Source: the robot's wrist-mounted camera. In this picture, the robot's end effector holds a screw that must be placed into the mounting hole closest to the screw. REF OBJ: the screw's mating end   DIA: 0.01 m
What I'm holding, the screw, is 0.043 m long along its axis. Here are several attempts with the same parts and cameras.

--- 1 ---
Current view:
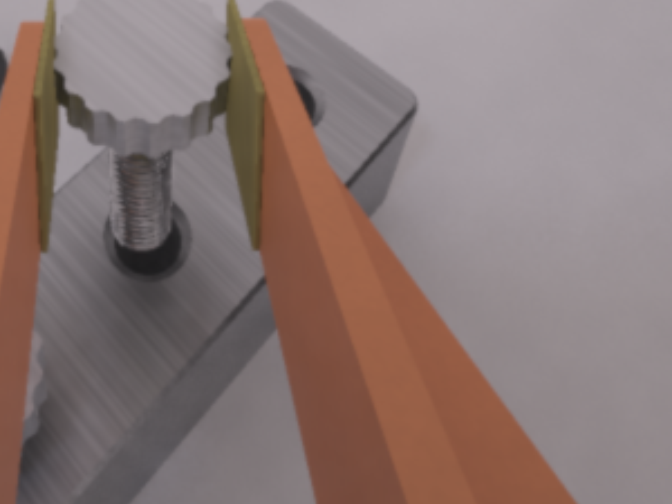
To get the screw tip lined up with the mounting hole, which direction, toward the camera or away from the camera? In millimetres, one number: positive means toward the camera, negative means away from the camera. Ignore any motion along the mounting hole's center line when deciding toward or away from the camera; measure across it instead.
1.1
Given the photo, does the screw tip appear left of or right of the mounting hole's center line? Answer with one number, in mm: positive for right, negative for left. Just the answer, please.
-1.1

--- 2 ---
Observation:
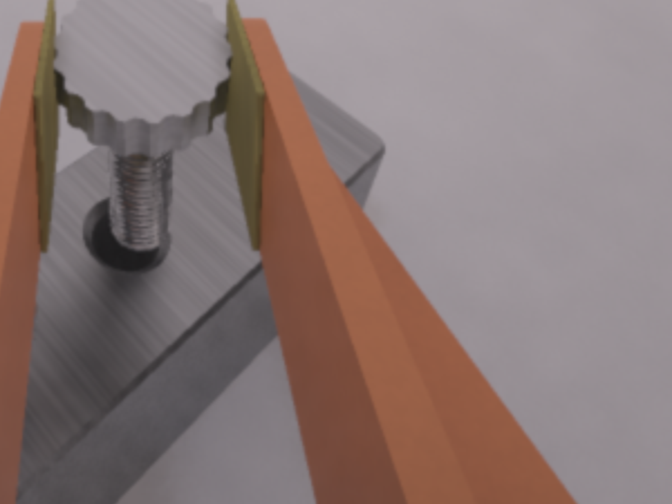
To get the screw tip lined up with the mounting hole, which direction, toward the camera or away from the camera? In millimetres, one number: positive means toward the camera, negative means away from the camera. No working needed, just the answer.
1.4
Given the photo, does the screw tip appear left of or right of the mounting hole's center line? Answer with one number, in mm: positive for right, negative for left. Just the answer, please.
1.8

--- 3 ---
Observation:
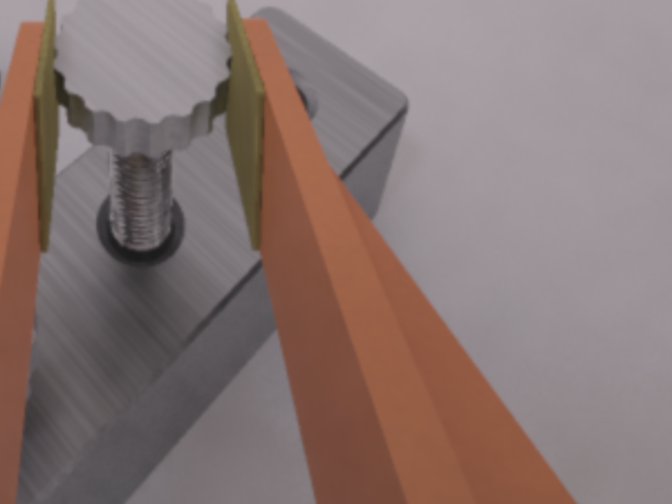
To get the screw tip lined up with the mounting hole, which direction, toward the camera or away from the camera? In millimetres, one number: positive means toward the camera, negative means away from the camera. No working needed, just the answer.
0.0
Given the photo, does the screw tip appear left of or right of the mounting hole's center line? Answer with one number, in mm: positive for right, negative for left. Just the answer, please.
0.0

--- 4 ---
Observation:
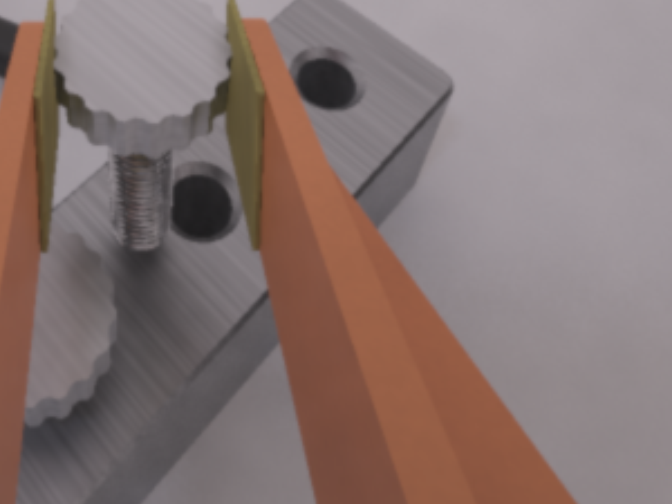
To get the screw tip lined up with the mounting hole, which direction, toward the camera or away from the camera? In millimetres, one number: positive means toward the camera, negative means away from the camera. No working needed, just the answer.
-7.1
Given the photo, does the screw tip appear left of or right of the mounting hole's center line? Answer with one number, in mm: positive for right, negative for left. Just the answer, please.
-9.6

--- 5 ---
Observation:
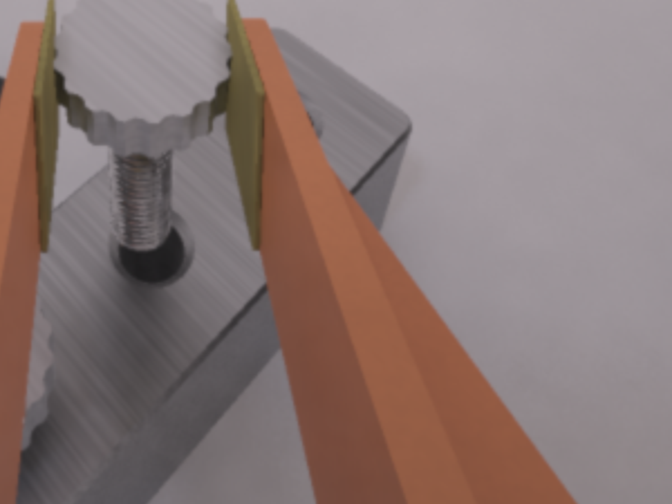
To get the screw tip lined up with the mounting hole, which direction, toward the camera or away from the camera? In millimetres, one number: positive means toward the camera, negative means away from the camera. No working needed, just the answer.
-0.1
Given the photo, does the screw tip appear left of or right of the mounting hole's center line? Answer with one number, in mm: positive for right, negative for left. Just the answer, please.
-1.8

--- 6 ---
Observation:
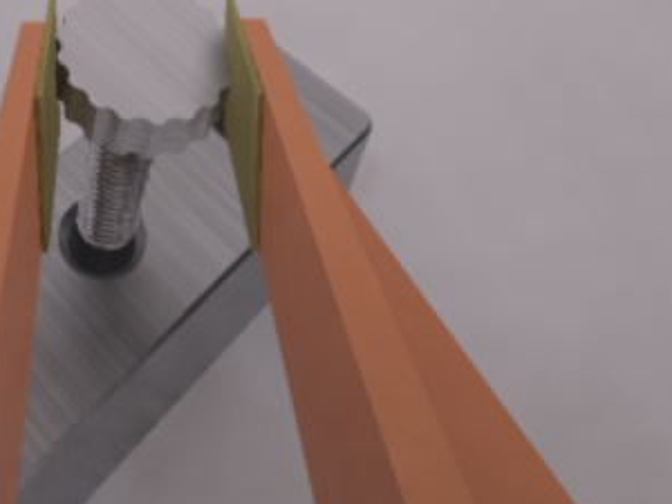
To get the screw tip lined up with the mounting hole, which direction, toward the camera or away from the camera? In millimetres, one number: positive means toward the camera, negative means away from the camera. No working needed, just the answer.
1.6
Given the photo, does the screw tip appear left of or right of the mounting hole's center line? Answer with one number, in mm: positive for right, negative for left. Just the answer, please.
0.5

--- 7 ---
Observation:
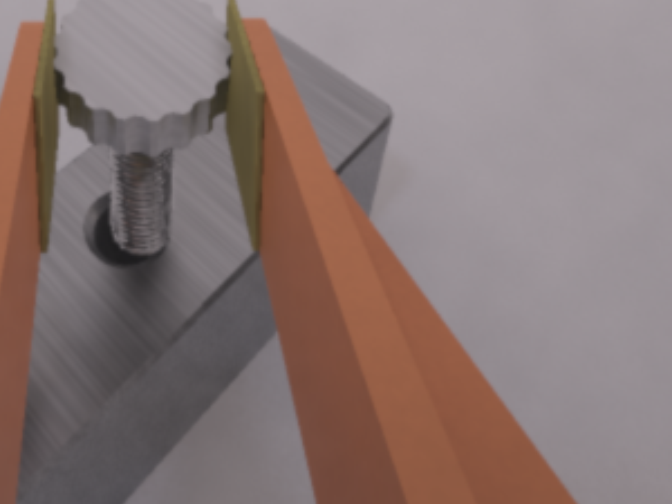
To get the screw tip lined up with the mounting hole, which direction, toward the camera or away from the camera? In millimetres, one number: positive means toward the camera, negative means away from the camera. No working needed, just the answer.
-1.4
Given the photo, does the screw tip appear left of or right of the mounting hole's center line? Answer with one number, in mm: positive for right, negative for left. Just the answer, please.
2.4

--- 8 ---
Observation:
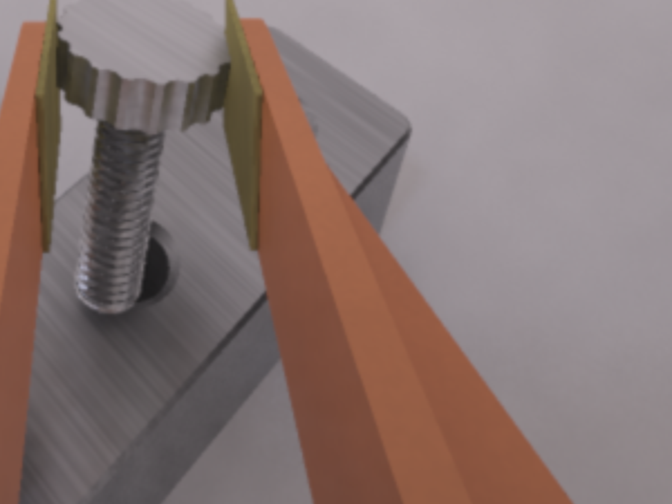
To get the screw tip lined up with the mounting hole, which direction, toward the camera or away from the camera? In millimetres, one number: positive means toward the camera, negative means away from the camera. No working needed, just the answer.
-5.1
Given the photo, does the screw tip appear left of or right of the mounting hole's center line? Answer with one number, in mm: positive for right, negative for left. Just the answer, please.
-4.3
